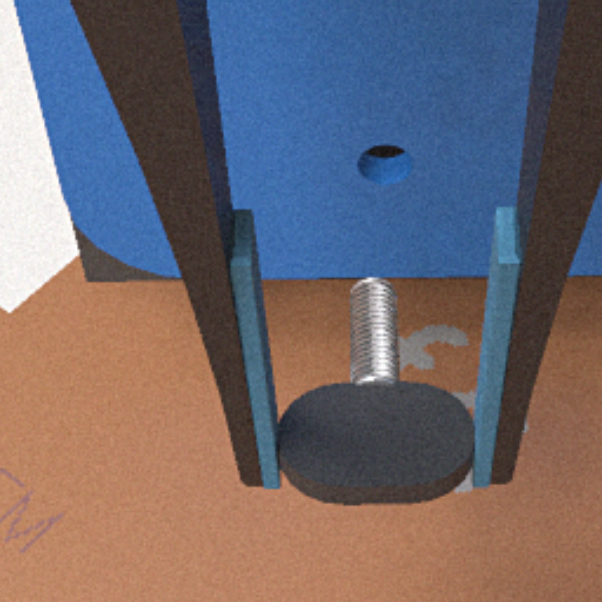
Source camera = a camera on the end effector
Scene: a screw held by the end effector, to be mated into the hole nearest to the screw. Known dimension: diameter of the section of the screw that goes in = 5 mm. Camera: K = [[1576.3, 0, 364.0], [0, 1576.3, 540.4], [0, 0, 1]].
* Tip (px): (373, 294)
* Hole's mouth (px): (385, 164)
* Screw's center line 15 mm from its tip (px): (375, 401)
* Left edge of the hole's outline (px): (357, 165)
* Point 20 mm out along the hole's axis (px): (387, 310)
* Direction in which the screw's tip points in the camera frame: [-0.01, -0.79, 0.61]
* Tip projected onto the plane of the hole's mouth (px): (372, 169)
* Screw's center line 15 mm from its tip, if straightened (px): (374, 413)
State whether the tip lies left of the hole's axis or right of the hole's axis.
Left
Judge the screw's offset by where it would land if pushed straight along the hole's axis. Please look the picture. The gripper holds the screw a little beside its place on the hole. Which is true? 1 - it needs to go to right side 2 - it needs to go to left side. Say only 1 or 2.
1
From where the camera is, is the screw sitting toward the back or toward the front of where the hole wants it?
back
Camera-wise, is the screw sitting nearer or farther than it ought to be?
farther
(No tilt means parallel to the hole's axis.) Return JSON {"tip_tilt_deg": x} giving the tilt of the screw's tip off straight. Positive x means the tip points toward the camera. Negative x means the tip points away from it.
{"tip_tilt_deg": -7}
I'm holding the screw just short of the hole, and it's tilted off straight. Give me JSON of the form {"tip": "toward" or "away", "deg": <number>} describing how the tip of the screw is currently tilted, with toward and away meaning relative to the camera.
{"tip": "away", "deg": 7}
